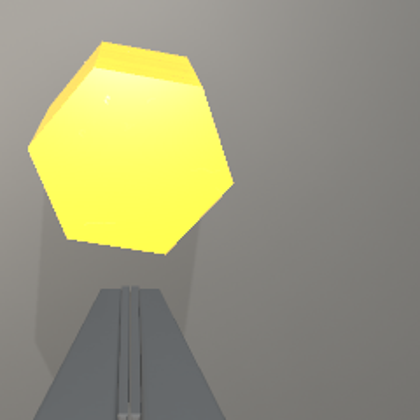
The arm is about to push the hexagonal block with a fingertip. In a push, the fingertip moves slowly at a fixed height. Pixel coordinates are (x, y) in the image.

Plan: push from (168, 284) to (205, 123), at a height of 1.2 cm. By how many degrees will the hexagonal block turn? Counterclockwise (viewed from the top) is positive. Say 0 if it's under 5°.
48
